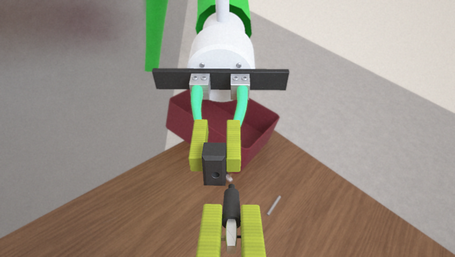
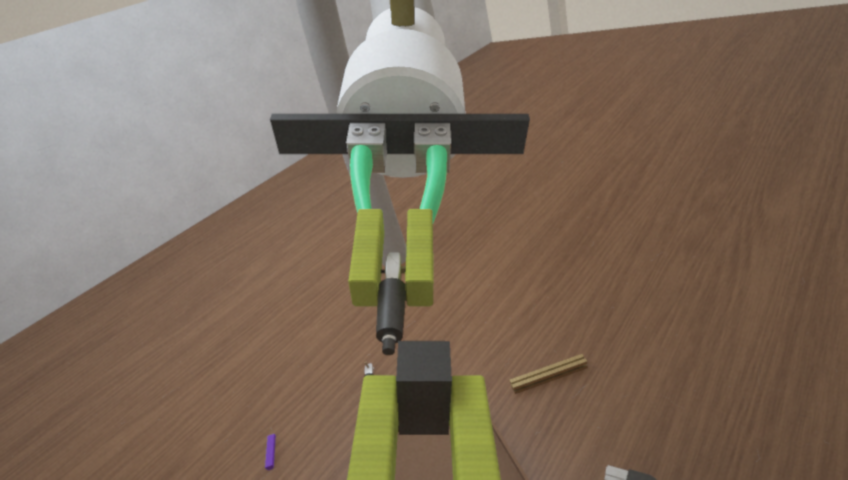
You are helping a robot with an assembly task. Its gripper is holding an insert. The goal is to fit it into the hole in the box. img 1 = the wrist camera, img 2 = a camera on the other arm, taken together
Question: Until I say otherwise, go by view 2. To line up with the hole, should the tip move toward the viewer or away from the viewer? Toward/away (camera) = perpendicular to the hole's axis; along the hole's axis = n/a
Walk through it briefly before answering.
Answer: View 2: tip at (388,351), hole at (420,367)
View 1: tip at (231,186), hole at (215,175)
Let g be the gap along the axis, d the offset away from view 2's camera, and s the offset to the right in view 2
s ≈ -10.5 mm
In view 2 it looks 4.8 mm out along the axis: 0.79 g - 0.61 d - 0.03 s = 4.8
In view 1 it looks 6.1 mm out along the axis: 0.7 g + 0.71 d + 0.1 s = 6.1
Solving: g = 7.6 mm, d = 2.5 mm
So: Toward
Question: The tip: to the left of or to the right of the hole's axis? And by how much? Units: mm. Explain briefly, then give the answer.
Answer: Tip at (388,351), hole at (420,367)
Gap along the axis ≈ 7.6 mm
Pushed straight in, it lands at (387,371)
Its miss has a component of 33.3 px to the left
Scale that way ≈ 3.17 px/mm
Offset = 33.3 / 3.17 = 10.5 mm
So: Left, 10.5 mm
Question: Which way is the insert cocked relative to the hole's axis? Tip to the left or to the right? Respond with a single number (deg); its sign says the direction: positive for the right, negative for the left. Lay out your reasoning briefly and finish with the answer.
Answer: Tip at (388,351)
30 mm back along its center line: (392,285)
If it were straight, that would be at (393,289)
The difference has a component of 0.5 px to the left
At about 2.66 px/mm, that's 0.5 / 2.66 = 0.2 mm
Its rear end leans asin(0.2 / 30) = 0° that way
So: 0
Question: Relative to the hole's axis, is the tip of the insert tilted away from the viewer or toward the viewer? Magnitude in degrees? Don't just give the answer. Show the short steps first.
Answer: Tip at (388,351)
30 mm back along its center line: (392,285)
If it were straight, that would be at (393,289)
The difference has a component of 3.6 px toward the viewer
At about 1.94 px/mm, that's 3.6 / 1.94 = 1.9 mm
Its rear end leans asin(1.9 / 30) = 4° that way, so its tip points away from the viewer
So: Away, 4°
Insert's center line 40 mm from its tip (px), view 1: (231,241)
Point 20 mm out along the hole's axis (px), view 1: (213,198)
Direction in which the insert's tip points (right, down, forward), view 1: [0.02, -0.50, 0.86]
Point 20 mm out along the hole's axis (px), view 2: (420,319)
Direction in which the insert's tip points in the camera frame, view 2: [0.00, 0.66, -0.75]
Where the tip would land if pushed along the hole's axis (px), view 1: (231,177)
